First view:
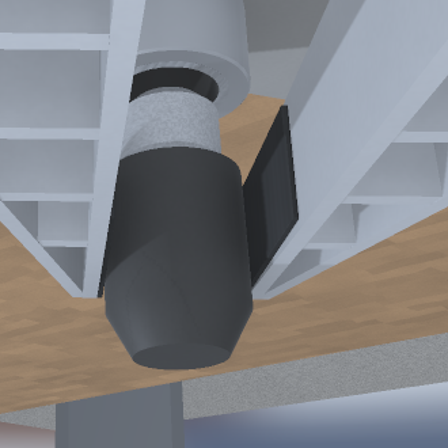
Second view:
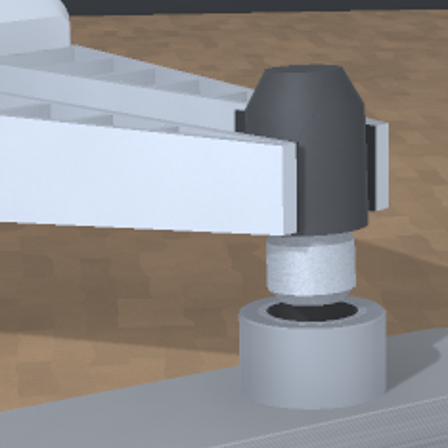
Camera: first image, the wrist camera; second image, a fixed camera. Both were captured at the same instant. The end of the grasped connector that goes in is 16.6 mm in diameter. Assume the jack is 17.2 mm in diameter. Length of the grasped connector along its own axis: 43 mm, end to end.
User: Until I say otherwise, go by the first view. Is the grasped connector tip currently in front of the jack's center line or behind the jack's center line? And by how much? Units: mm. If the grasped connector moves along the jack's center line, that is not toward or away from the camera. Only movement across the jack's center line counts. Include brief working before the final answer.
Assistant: The first view: leading end at (167, 105), jack at (167, 93)
The second view: leading end at (312, 299), jack at (312, 310)
Let g be the gap along the axis, d the offset away from the first view's camera, and s the offset to the right in the first view
s ≈ -0.1 mm
In the first view it looks 2.0 mm out along the axis: 0.87 g + 0.5 d = 2.0
In the second view it looks 0.0 mm across the axis (right is positive): 0.86 d + 0.52 s = 0.0
Solving: g = 2.3 mm, d = 0.1 mm
Final answer: 0.1 mm behind

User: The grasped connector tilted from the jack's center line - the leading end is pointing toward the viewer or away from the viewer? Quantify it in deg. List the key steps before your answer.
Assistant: If it were straight, the grasped connector would be seen about 61° from end-on
It's seen about 59° from end-on
Its back end leans 61 - 59 = 2° toward the viewer, so its leading end points away from the viewer
Final answer: 2° away
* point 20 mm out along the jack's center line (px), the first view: (171, 203)
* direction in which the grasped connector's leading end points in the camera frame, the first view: [0.00, -0.91, 0.42]
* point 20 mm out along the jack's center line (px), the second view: (311, 205)
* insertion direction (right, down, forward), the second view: [0.00, 0.98, 0.18]
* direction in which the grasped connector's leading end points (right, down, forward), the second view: [0.04, 0.99, 0.15]
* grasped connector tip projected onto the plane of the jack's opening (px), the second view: (312, 310)
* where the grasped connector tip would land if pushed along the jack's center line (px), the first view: (166, 93)
